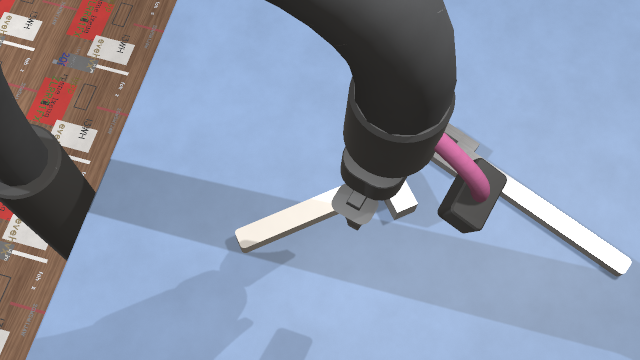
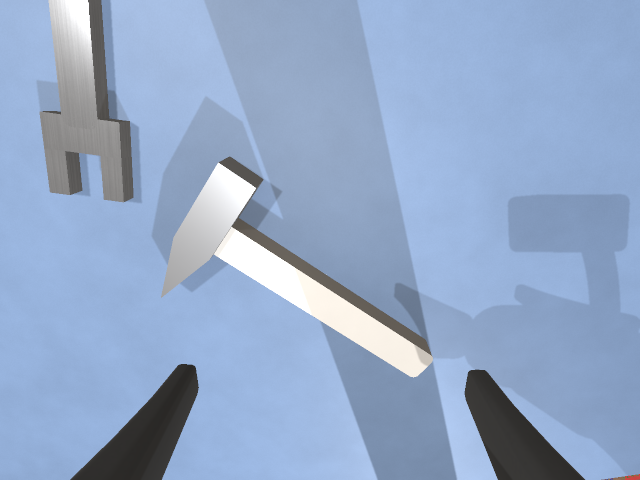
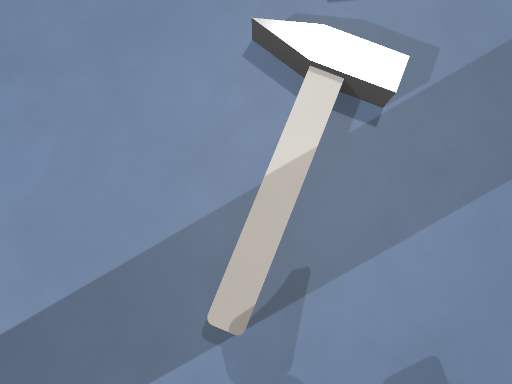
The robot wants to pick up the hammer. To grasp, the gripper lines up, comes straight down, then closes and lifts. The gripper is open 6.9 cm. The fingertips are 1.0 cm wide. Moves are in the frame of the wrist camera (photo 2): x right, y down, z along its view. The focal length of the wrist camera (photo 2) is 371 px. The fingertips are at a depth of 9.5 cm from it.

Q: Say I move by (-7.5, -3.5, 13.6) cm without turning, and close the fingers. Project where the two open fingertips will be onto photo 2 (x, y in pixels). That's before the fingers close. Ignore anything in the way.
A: (149, 240) and (259, 241)

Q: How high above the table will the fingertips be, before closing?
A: 2.0 cm

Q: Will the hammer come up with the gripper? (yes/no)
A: no
